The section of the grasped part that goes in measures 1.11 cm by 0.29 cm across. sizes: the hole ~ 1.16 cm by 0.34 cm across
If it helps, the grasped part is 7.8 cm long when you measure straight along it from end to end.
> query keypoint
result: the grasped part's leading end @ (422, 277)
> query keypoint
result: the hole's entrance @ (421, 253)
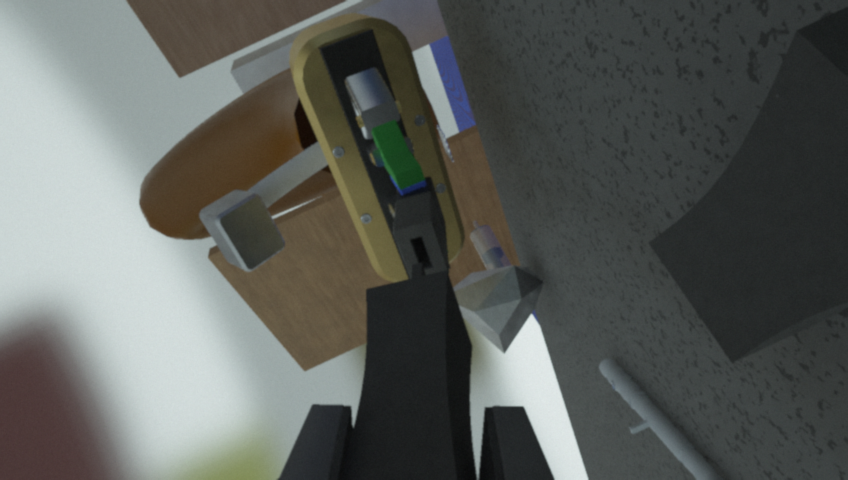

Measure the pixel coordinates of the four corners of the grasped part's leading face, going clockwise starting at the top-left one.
(412, 264), (421, 262), (431, 289), (422, 291)
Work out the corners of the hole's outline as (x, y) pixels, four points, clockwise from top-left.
(411, 240), (421, 237), (432, 266), (421, 269)
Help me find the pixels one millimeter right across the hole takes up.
3.2
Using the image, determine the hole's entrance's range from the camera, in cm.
15.2 cm
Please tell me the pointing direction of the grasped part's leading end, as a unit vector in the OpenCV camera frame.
[0.01, -0.53, 0.85]
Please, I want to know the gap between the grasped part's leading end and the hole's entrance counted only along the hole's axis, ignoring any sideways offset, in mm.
9.0
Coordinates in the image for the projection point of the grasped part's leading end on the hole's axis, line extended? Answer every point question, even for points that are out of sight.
(421, 270)
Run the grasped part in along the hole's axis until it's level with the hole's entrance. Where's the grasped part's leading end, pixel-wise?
(422, 260)
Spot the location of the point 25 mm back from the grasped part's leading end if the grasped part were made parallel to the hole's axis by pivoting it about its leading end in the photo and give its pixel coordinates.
(422, 335)
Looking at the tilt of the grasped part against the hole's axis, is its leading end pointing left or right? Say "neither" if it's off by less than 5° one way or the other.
neither
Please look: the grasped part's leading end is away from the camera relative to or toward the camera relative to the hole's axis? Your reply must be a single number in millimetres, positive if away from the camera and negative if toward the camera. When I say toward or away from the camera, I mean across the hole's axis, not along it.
2.6
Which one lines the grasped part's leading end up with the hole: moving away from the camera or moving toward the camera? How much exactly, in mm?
2.6 mm toward
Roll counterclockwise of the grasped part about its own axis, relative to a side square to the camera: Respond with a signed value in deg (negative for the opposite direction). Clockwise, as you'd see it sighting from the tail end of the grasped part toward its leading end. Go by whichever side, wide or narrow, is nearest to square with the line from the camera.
17.5
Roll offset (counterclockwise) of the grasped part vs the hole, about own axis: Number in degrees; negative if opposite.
0.0
